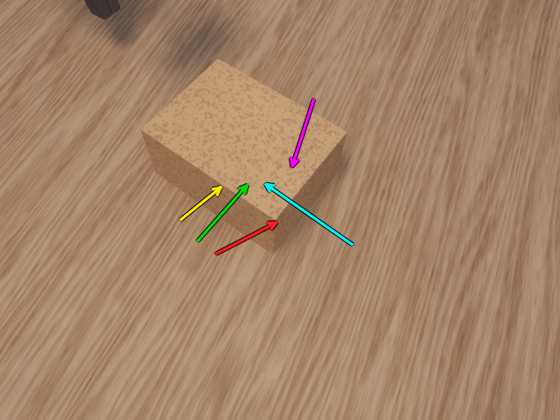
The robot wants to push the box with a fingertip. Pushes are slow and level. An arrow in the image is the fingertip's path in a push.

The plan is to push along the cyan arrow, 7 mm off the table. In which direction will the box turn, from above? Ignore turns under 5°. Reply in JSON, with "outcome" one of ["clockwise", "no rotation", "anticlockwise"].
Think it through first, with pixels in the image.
The push goes from [352, 244] to [265, 184].
In the image, it goes mostly left.
The center of mass is at [244, 153]. Projected to the push's height, it's at [245, 168].
The push's line passes through the center of mass.
Pushing left, through the center of mass, slides it with almost no turn.
Answer: {"outcome": "no rotation"}
